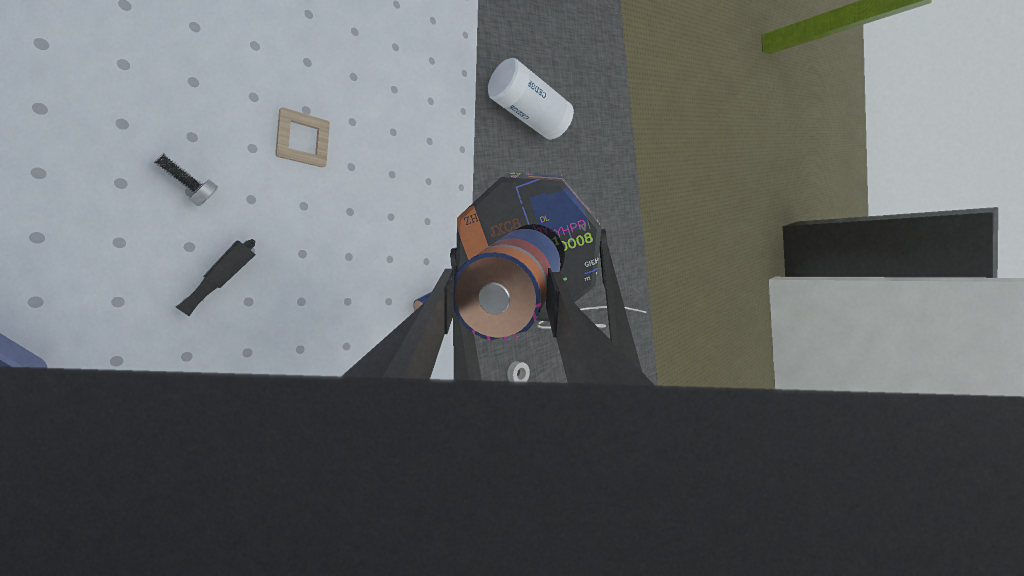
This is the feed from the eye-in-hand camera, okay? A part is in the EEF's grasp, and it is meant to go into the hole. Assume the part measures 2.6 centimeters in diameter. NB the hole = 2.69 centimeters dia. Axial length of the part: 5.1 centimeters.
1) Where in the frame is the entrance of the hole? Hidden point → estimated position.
[533, 255]
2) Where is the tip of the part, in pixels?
[526, 263]
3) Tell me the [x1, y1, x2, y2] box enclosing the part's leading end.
[492, 228, 560, 295]
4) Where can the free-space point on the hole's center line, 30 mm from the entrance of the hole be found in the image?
[529, 271]
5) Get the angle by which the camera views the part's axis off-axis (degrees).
15
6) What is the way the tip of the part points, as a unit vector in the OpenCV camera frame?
[0.21, -0.25, 0.95]
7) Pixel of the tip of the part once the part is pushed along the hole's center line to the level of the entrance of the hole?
[530, 249]
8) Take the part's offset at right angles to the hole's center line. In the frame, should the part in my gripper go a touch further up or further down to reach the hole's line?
down
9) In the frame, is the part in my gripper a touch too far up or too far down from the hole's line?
up
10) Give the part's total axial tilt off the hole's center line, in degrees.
6
